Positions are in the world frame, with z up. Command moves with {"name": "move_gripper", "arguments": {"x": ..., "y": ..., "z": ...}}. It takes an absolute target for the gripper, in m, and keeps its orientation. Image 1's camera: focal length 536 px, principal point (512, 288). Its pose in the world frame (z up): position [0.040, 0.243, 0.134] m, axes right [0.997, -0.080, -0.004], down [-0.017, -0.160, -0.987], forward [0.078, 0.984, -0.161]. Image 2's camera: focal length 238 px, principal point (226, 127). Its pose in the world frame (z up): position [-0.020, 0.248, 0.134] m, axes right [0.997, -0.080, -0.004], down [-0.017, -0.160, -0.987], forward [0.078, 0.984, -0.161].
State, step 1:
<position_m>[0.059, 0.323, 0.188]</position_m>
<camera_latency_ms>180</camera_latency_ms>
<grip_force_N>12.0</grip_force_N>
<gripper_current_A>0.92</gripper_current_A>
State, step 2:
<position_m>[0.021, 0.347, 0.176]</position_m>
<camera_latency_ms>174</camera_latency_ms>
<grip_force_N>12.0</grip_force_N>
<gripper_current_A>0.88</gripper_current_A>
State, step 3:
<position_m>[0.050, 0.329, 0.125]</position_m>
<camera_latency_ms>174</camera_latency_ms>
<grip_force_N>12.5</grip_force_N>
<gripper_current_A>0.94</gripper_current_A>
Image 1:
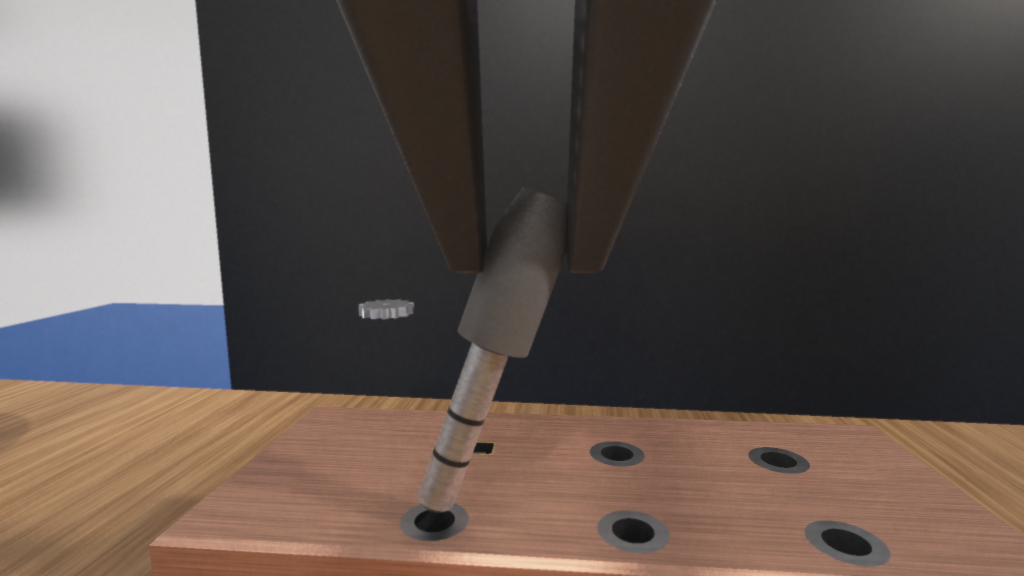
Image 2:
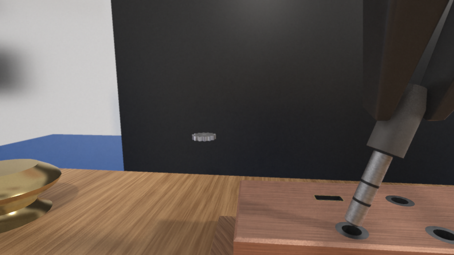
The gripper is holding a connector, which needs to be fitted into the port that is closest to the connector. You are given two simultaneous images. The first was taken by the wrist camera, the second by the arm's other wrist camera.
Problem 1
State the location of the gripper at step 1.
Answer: [0.059, 0.323, 0.188]
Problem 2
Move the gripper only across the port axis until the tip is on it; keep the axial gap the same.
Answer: {"name": "move_gripper", "arguments": {"x": 0.050, "y": 0.329, "z": 0.125}}
